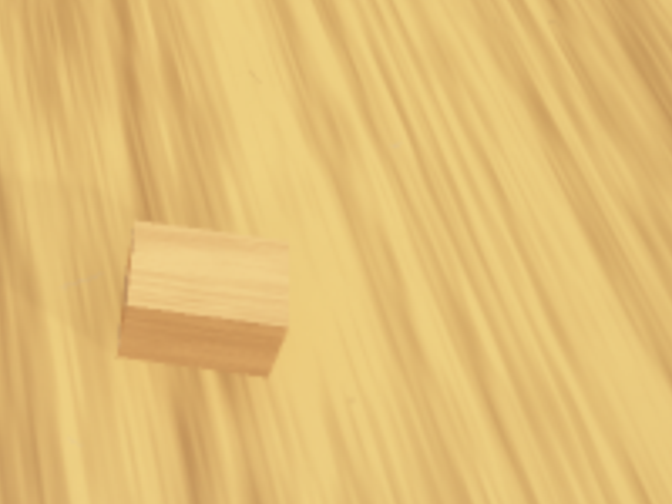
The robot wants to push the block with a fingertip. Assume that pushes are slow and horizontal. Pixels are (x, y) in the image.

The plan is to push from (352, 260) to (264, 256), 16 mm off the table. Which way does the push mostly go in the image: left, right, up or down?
left

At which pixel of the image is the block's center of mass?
(201, 299)

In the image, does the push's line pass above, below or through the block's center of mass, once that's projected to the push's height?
Above it

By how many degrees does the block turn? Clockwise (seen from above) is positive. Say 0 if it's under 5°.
-8
